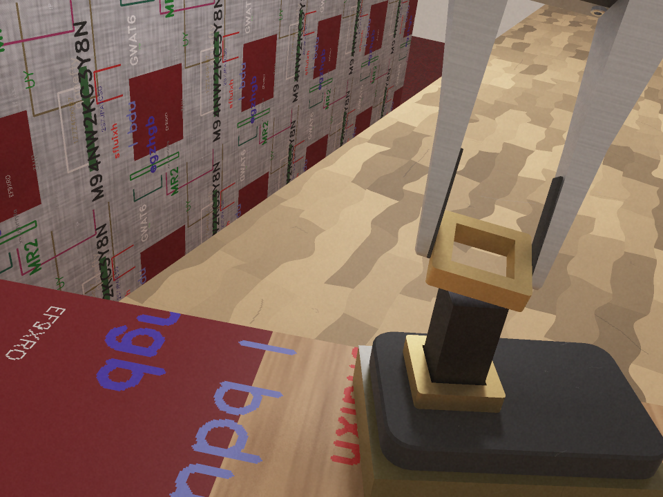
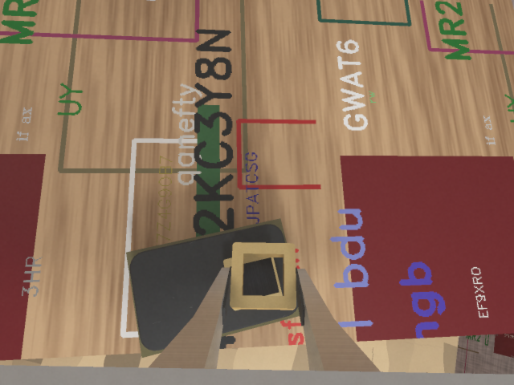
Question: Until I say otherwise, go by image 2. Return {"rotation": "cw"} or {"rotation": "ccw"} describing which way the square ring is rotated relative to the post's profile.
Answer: {"rotation": "cw"}
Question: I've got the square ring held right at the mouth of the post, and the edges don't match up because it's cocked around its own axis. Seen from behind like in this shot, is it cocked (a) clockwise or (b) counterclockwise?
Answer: a
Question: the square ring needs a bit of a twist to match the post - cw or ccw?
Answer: ccw
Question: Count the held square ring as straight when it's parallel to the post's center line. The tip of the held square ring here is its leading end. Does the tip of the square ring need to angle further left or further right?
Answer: Further left
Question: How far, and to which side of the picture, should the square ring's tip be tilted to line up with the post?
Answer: 6° to the left
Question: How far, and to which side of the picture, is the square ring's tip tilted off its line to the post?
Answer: 6° to the right
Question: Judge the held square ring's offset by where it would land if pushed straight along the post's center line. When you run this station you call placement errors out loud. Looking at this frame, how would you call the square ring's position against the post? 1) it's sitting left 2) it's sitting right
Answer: 2
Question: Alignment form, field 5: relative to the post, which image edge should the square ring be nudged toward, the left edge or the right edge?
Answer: Left edge
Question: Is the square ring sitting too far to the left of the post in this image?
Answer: No
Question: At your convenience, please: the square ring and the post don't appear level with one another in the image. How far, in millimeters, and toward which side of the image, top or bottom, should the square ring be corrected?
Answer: Toward the bottom, 0.8 mm
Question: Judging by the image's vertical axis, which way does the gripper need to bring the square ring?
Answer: Down
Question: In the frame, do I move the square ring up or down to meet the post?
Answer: down
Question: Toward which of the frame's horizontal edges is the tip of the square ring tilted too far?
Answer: Toward the bottom edge
